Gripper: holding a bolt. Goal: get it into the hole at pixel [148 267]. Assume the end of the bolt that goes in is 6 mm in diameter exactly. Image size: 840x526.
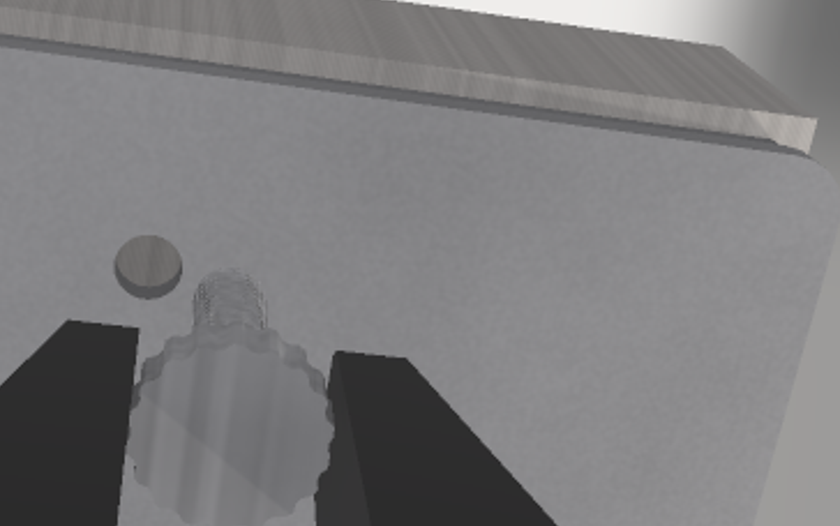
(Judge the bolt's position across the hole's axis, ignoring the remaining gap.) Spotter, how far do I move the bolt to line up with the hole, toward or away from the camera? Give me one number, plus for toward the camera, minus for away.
-9.6 mm
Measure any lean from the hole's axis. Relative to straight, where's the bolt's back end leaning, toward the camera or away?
It's leaning away from the camera.
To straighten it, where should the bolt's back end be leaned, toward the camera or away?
It should be leaned toward the camera.
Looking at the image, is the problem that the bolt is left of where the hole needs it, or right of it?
It's right of it.
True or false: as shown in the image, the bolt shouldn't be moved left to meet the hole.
False
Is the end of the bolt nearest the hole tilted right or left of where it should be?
right
